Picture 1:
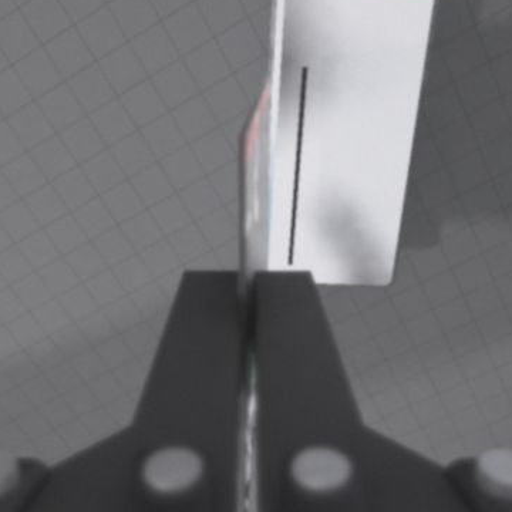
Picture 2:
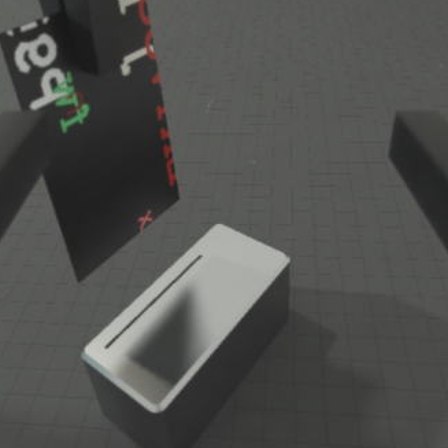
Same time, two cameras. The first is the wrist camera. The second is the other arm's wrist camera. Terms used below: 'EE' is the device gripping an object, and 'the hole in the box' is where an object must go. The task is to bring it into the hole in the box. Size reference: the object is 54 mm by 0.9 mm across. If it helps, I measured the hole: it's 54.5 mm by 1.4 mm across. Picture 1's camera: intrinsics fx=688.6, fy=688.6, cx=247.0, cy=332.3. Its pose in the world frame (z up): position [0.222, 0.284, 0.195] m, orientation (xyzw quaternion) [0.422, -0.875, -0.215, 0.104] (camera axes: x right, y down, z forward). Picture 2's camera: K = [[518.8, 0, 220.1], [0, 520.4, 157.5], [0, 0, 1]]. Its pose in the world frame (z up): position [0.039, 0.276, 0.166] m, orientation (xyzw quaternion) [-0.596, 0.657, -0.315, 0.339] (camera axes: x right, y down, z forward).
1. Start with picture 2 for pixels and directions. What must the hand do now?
Swing the object's rear end 4° nearer to the camera, pivoting on its leading end. Twist it 2° clockwise, as seen from its rear end. Move the object 3.9 mm to the right and 8.2 mm nearer to the camera. Then slide it straight in.
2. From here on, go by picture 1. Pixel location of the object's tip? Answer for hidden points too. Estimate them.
(267, 191)
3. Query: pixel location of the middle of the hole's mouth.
(297, 172)
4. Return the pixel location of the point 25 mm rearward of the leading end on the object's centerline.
(263, 220)
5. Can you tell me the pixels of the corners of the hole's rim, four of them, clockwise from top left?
(302, 70), (307, 70), (292, 262), (287, 262)
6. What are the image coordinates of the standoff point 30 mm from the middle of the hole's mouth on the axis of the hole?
(305, 205)
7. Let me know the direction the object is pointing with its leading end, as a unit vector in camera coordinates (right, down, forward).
[0.06, -0.43, 0.90]
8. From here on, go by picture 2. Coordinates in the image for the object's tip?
(133, 237)
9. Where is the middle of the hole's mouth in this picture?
(157, 297)
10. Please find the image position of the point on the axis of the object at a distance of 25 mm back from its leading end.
(120, 181)
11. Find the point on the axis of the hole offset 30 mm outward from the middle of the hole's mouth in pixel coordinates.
(145, 241)
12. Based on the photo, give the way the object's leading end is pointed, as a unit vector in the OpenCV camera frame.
[0.10, 0.85, 0.51]
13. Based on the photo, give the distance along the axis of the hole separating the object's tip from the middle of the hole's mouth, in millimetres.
26.1
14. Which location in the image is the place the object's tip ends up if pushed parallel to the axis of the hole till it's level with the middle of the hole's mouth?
(144, 284)
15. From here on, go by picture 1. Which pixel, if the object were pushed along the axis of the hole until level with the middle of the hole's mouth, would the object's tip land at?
(265, 164)
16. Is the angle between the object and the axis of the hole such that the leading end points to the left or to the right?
right
